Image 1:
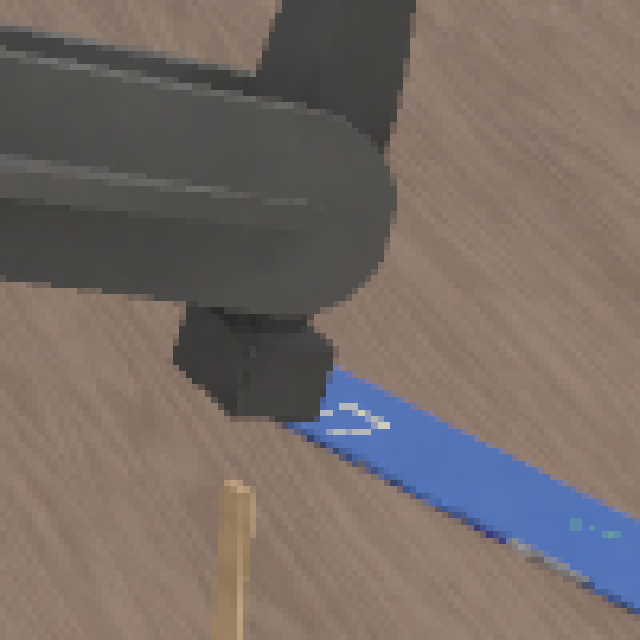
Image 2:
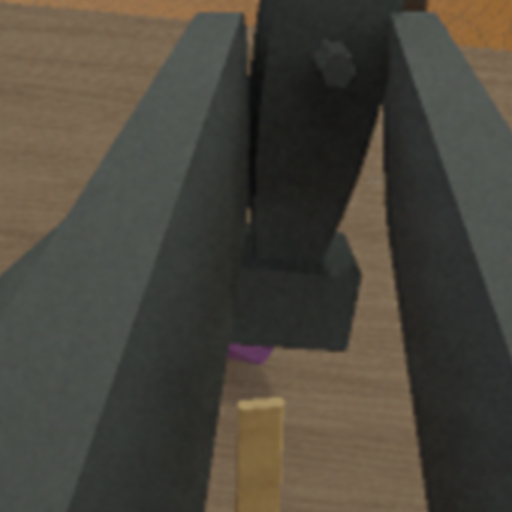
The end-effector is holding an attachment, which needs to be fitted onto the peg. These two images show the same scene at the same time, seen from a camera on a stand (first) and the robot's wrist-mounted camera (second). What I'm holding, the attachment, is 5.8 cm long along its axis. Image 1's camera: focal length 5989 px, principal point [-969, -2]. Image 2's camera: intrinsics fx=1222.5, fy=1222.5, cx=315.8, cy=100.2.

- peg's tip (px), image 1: [238, 486]
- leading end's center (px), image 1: [243, 391]
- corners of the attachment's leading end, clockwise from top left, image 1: [167, 360], [254, 363], [320, 423], [231, 420]
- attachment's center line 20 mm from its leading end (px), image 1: [289, 226]
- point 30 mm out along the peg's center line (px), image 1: [257, 227]
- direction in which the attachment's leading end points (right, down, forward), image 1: [-0.18, 0.92, 0.35]
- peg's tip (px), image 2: [261, 403]
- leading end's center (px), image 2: [271, 322]
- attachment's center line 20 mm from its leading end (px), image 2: [302, 148]
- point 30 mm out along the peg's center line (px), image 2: [269, 166]
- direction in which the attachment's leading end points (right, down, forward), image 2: [-0.17, 0.94, 0.30]
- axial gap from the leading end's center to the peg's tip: 11 mm
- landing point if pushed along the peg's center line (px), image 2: [268, 407]
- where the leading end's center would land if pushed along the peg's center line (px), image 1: [236, 489]
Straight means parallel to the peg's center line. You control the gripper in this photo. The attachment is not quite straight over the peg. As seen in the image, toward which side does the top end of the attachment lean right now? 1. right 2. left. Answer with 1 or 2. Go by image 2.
1
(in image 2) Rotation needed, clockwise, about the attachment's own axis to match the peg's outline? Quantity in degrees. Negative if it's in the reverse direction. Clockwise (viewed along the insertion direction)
-2
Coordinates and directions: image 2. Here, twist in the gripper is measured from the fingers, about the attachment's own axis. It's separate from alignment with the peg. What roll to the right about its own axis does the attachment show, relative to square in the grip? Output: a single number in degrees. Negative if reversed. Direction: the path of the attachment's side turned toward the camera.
9
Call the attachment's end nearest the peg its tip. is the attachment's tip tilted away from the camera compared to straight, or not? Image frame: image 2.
no
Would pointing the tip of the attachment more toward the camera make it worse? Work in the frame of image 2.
Yes
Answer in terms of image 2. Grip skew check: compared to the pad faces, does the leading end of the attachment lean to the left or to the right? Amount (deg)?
10° left
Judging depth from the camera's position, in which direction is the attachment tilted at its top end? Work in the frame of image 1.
Toward the camera's position
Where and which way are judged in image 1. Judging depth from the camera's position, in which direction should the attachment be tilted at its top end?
Away from the camera's position
